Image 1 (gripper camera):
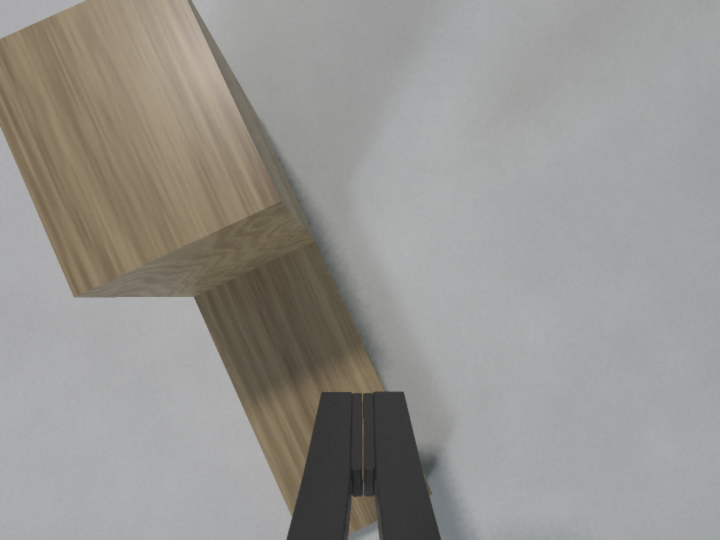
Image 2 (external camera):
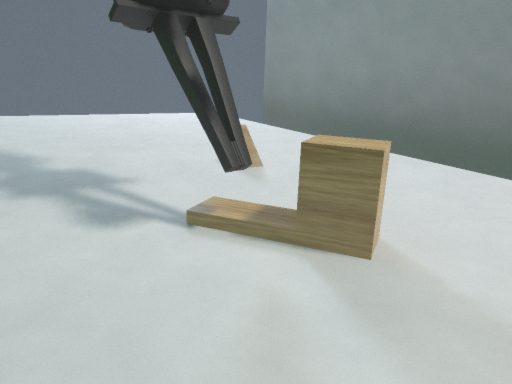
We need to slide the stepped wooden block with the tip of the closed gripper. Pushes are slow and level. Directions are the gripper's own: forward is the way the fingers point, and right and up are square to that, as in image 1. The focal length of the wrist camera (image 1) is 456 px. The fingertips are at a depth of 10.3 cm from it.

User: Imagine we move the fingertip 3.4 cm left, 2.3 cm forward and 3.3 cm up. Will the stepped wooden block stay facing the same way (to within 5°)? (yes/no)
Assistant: yes

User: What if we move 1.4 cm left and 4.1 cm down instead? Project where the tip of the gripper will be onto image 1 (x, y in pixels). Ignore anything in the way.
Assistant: [311, 509]

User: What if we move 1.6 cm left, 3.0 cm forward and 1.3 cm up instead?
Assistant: [301, 283]

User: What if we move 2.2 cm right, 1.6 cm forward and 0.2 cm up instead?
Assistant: [449, 352]

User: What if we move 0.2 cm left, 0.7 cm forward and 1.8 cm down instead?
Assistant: [354, 433]

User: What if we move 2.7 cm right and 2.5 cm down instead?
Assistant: [467, 472]
